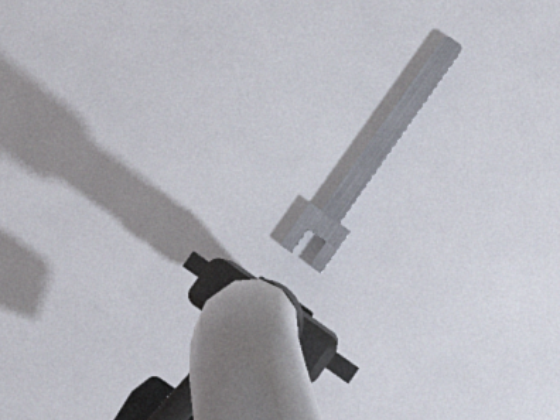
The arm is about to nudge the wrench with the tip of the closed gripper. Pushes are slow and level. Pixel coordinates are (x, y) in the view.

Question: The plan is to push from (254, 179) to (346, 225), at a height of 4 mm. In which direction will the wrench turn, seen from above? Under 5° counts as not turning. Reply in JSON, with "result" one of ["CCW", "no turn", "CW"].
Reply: {"result": "CCW"}
